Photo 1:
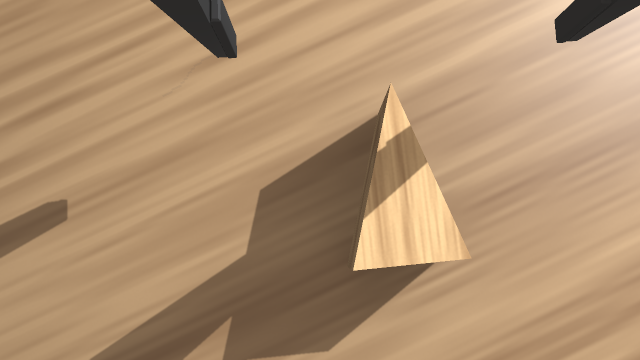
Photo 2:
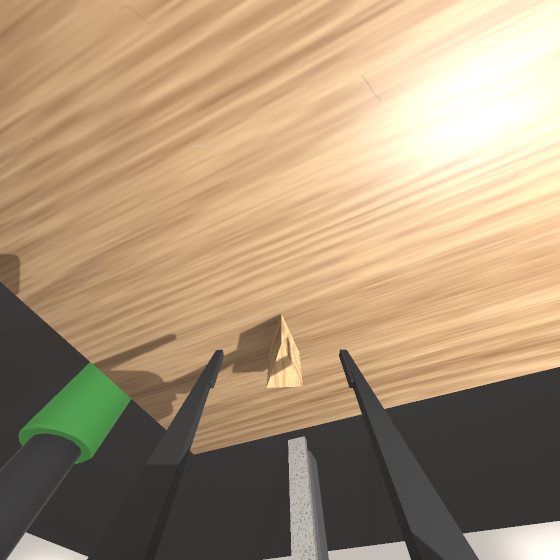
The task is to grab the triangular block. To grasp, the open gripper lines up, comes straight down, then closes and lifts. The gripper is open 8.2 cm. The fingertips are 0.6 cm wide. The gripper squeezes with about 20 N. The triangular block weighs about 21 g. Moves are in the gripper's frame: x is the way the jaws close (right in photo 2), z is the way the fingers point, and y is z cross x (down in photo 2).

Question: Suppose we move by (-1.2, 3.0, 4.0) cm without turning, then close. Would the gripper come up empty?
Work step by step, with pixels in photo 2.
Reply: Open fingertips: (224, 344) and (311, 344)
Their height above the table: 1.7 cm
Way in: clear.
The fingers overlap it by 2.4 cm from their tips.
Width at the pads: 1.4 cm
Once gripped, the pads press on it about 20° from head-on.
Weight: about 21 g
Center of mass: (283, 355), 1.1 cm horizontally from the middle of where it's gripped
The pads can hold that.
Answer: No
